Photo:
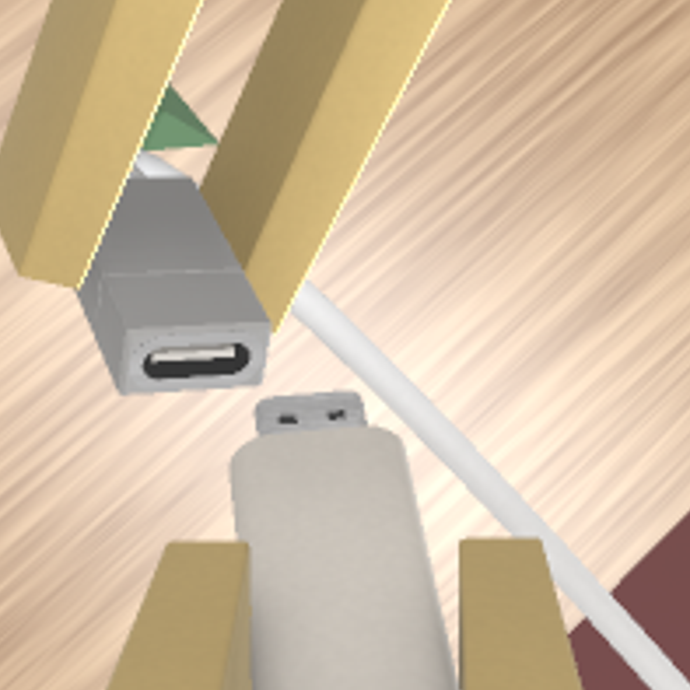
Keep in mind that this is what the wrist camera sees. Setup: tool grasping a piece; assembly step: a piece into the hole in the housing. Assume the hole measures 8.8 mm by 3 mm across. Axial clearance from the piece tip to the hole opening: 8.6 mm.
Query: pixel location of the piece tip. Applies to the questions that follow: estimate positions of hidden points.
(308, 405)
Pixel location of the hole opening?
(196, 360)
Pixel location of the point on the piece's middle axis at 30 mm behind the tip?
(353, 676)
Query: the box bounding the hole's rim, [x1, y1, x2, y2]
[142, 342, 250, 379]
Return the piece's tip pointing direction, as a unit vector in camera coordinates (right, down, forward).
[-0.14, -0.44, 0.89]
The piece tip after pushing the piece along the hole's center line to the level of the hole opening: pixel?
(274, 342)
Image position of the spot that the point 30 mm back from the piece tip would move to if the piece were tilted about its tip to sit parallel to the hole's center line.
(451, 670)
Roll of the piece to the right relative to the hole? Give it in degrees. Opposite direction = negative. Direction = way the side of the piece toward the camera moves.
-10.5
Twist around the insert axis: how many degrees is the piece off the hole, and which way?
10.5°, counterclockwise
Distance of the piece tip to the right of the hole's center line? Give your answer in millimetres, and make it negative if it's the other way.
6.0
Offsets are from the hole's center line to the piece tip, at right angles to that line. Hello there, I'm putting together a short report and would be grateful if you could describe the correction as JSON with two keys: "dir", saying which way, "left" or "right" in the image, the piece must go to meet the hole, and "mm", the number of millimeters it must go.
{"dir": "left", "mm": 6.0}
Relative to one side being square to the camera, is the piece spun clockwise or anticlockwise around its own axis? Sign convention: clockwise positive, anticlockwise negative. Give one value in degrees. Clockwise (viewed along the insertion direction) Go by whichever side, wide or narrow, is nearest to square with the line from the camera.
5.9
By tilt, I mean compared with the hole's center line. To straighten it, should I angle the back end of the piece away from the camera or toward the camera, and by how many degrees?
Away from the camera, 6.0 degrees
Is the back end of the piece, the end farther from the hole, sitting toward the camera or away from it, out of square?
Toward the camera
